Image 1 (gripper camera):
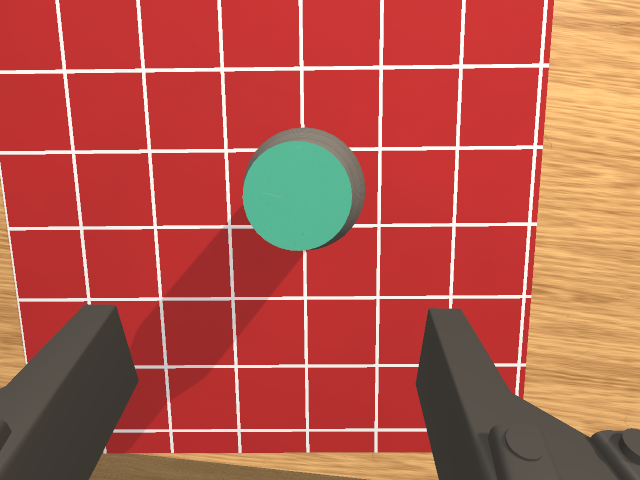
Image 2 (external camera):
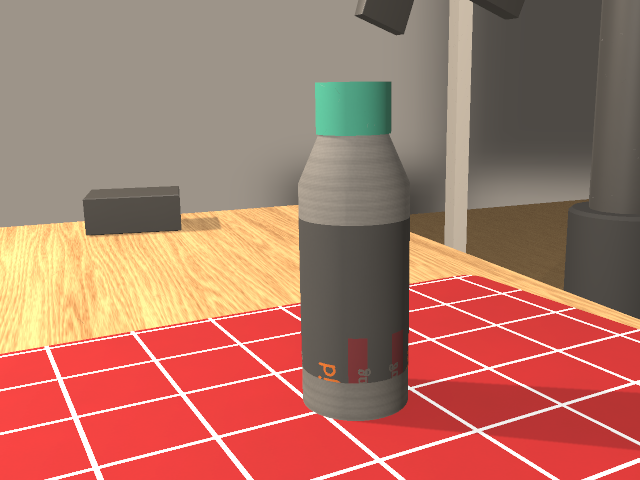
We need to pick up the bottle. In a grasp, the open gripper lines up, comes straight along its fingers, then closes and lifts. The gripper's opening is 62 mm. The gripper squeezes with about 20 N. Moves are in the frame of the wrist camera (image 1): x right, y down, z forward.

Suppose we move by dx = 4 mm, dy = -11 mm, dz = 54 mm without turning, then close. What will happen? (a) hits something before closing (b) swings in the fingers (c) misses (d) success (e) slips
c

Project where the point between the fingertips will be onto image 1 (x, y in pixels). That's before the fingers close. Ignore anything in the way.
[302, 274]

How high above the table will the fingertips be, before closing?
92 mm

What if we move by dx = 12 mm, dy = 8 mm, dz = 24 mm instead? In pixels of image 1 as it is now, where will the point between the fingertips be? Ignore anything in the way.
[329, 353]

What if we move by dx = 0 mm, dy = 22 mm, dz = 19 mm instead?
[282, 412]
